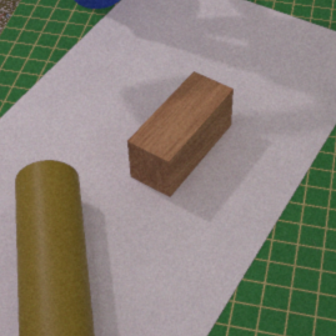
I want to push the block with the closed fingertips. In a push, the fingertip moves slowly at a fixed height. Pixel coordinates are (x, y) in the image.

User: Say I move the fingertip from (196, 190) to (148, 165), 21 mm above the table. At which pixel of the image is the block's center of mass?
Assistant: (182, 132)

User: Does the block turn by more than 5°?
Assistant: Yes
